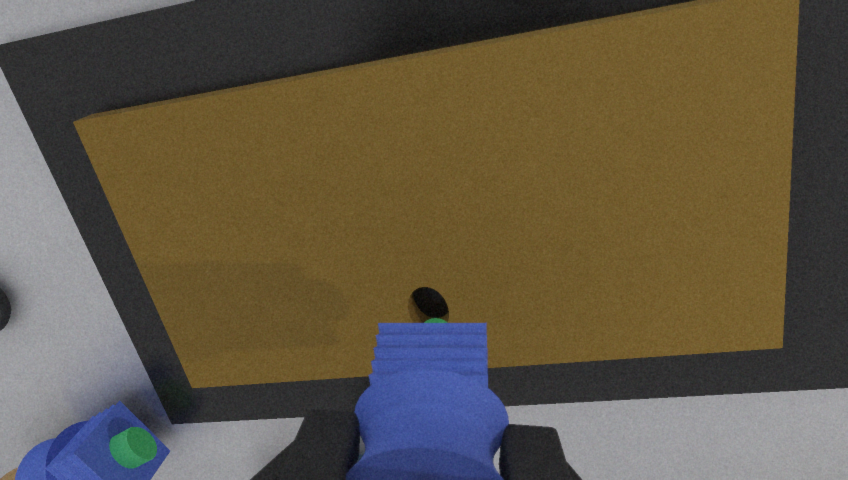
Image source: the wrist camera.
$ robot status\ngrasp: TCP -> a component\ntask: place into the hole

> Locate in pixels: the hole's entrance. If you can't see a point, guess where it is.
[428, 310]
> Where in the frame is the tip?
[436, 336]
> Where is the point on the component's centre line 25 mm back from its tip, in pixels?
[429, 454]
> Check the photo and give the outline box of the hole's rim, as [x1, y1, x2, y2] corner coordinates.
[407, 286, 448, 333]
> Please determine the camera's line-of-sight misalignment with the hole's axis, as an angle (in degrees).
34°
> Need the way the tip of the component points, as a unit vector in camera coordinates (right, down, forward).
[0.06, -0.59, 0.81]
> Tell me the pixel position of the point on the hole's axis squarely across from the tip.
[418, 346]
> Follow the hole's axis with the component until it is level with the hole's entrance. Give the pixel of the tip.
[444, 301]
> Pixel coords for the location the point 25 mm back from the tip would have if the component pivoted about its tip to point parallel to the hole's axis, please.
[414, 434]
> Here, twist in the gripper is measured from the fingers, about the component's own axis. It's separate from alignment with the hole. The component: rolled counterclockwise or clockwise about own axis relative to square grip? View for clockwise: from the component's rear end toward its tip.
counterclockwise
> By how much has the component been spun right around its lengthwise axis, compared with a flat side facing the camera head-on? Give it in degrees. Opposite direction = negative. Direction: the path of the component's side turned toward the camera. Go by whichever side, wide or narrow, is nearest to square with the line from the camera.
-6
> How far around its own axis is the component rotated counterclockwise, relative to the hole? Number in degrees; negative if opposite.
-9
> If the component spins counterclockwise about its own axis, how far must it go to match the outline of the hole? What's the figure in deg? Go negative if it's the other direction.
+9
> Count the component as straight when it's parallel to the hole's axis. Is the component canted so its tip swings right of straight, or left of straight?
Left
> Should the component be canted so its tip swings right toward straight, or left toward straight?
Right
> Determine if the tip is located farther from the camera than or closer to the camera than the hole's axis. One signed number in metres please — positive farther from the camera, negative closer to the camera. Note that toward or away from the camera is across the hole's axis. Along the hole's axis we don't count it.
-0.0031
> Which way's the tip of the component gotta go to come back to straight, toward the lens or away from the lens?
Away
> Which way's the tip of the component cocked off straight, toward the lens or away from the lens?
Toward
